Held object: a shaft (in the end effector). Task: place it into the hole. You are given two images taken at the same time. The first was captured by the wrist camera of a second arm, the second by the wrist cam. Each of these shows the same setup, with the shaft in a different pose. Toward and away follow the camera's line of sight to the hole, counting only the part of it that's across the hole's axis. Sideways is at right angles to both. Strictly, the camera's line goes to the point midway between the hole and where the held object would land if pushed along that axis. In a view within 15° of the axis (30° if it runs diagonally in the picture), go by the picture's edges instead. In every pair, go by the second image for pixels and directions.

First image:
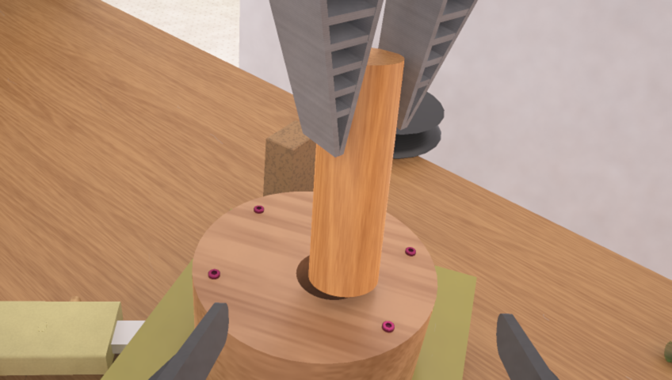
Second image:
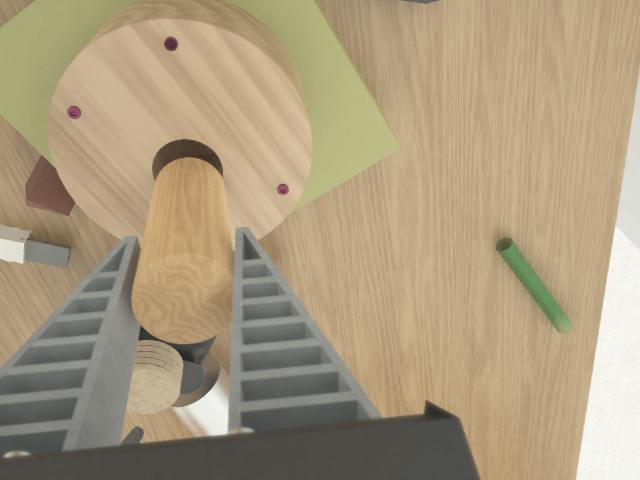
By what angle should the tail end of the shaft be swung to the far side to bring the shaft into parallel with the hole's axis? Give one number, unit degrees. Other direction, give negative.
10
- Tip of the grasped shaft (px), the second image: (190, 191)
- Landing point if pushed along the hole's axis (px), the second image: (191, 186)

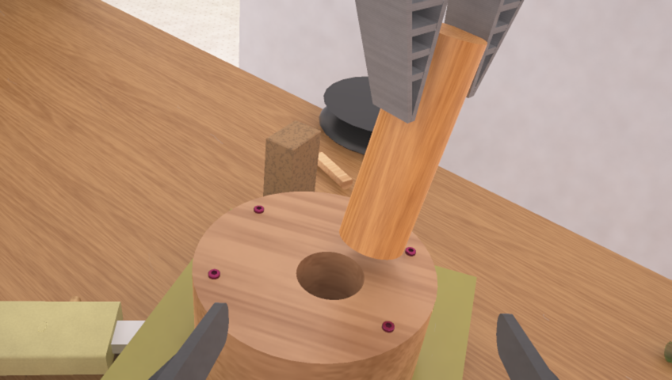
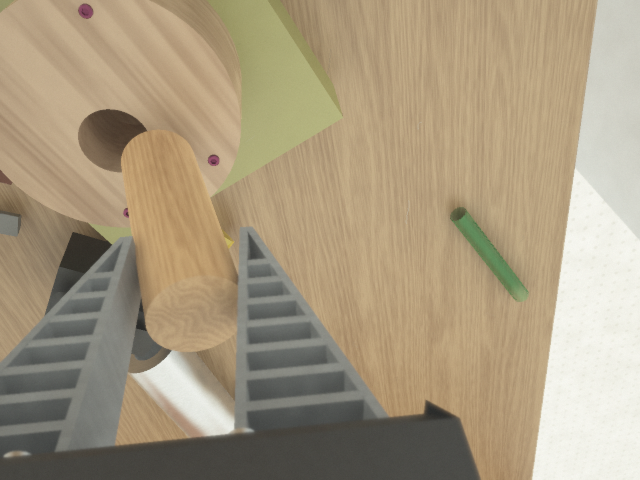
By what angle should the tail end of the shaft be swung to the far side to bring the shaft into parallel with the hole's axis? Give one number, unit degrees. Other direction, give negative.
6
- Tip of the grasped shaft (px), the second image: (158, 162)
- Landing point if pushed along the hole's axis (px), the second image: (162, 147)

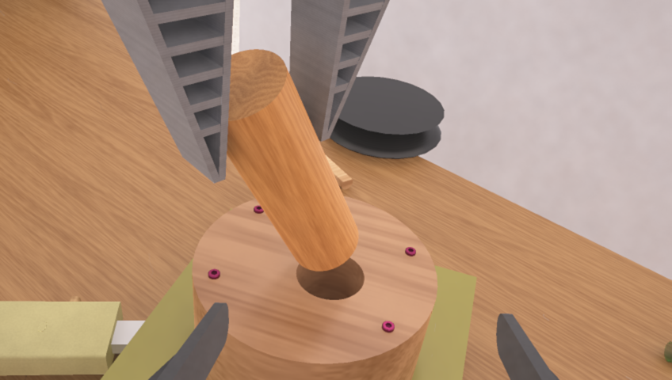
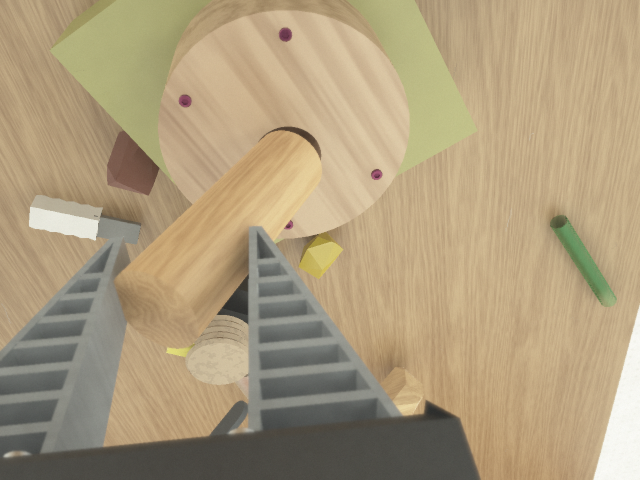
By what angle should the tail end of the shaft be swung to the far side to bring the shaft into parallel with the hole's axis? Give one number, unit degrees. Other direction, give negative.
3
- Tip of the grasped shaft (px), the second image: (288, 163)
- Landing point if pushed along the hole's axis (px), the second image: (286, 145)

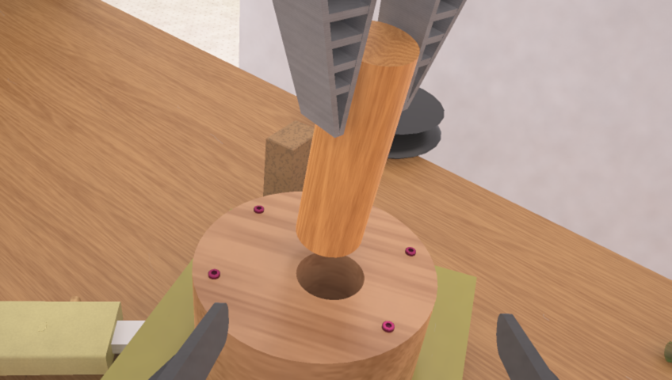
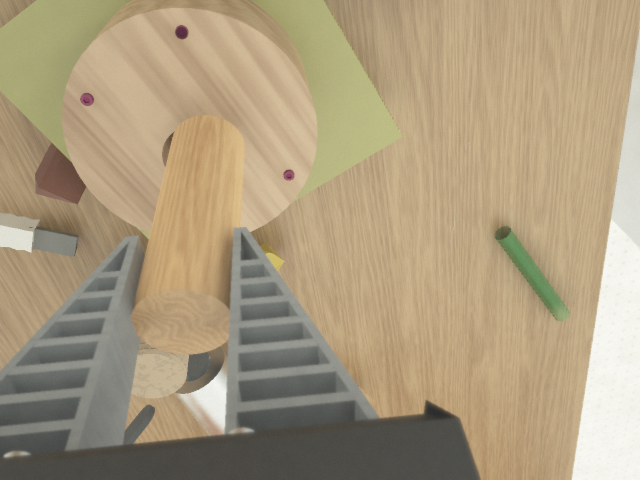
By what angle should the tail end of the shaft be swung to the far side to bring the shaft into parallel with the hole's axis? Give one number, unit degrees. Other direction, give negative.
-8
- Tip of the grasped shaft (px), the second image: (208, 146)
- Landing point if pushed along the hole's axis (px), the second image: (210, 133)

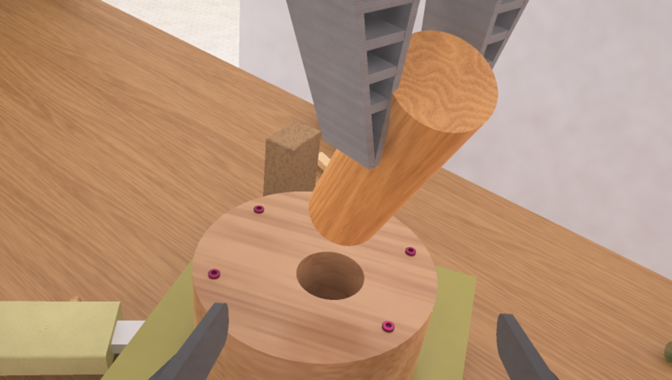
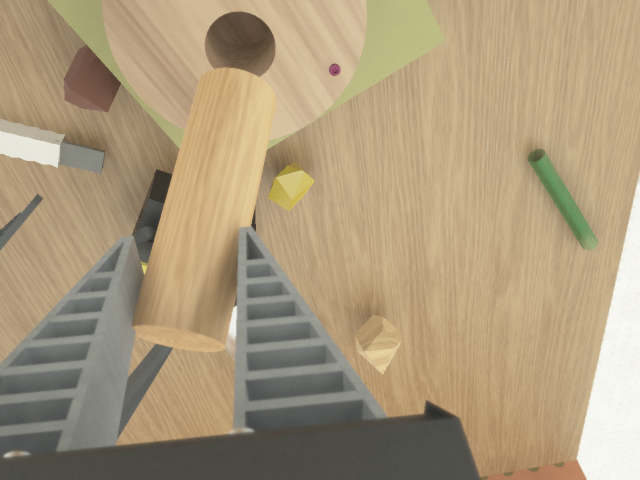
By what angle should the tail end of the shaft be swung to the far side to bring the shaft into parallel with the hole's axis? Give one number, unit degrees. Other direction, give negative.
-31
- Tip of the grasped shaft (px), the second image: (237, 94)
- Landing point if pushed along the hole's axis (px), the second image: (238, 57)
